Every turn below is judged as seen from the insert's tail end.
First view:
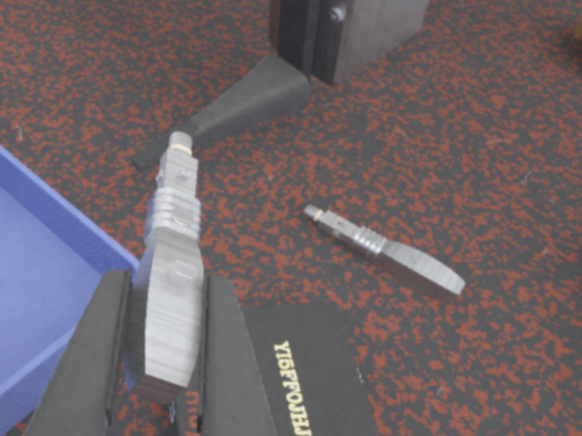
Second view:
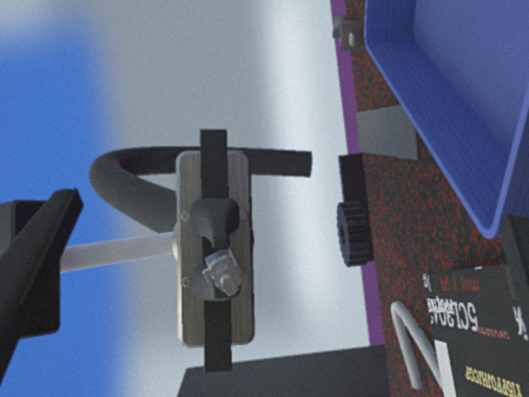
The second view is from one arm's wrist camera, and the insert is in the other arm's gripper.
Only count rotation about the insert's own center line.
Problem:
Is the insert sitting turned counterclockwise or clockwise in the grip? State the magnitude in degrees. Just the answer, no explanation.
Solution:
26.1° clockwise
